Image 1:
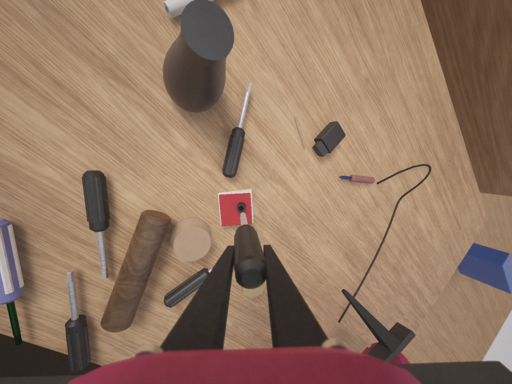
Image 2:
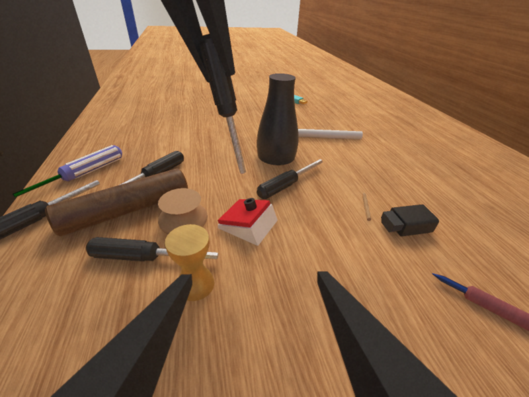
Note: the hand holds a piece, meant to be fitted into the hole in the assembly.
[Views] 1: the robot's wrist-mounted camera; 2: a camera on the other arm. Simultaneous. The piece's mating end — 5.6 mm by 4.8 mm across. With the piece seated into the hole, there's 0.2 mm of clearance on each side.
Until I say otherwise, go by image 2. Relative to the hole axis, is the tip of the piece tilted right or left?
left
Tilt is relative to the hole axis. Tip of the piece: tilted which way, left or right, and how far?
4° to the left
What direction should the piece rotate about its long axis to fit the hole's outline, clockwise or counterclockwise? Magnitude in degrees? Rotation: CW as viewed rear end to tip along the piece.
Can't tell exactly from this view: somewhere between 21° clockwise and 26° counterclockwise. I'd look again from closer, or from another side.
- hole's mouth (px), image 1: (241, 208)
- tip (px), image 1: (242, 214)
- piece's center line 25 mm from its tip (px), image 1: (244, 222)
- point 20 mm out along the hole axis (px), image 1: (240, 214)
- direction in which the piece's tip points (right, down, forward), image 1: [-0.10, -0.15, 0.98]
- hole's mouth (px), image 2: (249, 200)
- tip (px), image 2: (243, 172)
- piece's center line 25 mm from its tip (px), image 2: (236, 144)
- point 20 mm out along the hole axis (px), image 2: (242, 181)
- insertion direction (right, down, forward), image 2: [0.26, 0.85, 0.46]
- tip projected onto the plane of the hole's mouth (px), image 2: (252, 200)
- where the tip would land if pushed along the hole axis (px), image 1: (243, 207)
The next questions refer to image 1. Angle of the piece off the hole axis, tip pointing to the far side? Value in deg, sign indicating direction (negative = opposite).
+3
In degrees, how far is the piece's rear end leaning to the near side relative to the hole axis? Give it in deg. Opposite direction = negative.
+3
